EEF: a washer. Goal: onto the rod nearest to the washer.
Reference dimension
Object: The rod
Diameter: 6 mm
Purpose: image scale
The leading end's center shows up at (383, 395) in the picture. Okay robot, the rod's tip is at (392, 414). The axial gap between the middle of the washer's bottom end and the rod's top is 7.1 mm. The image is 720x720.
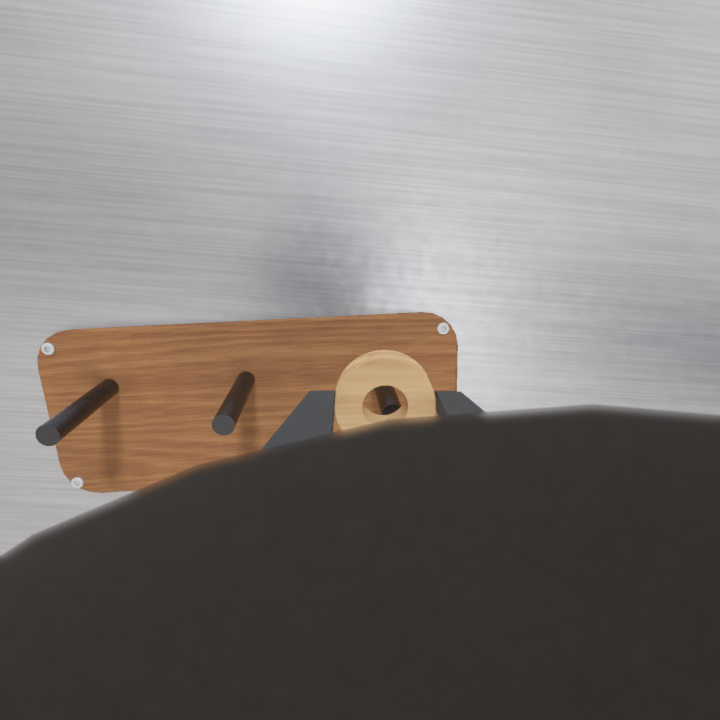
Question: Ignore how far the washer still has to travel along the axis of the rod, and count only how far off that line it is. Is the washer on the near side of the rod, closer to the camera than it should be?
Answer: Yes
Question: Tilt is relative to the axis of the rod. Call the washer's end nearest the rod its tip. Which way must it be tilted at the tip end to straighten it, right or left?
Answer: left
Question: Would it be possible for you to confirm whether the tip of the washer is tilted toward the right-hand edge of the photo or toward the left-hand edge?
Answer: It is tilted toward the right-hand edge.
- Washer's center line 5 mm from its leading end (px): (384, 403)
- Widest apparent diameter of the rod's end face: 22 px
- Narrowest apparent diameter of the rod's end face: 21 px
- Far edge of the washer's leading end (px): (396, 436)
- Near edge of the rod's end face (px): (389, 405)
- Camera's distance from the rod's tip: 13.3 cm
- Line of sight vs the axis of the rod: 23°
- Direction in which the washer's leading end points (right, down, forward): [-0.02, -0.32, 0.95]
